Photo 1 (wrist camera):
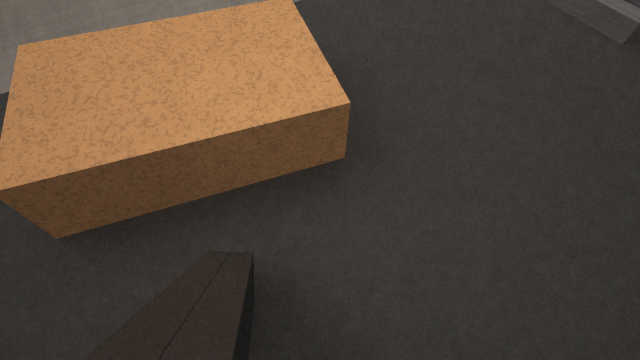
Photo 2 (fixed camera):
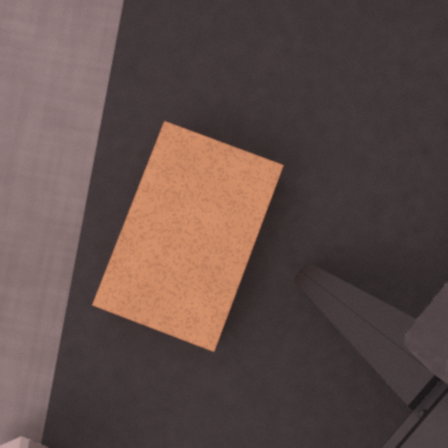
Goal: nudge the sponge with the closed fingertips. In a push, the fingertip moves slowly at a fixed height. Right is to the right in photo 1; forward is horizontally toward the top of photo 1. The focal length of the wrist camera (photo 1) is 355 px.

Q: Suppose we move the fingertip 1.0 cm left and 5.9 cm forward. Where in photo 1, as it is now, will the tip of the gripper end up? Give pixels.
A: (228, 132)

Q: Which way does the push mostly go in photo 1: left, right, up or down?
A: up

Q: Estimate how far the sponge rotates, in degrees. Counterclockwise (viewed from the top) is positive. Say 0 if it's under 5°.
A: 11
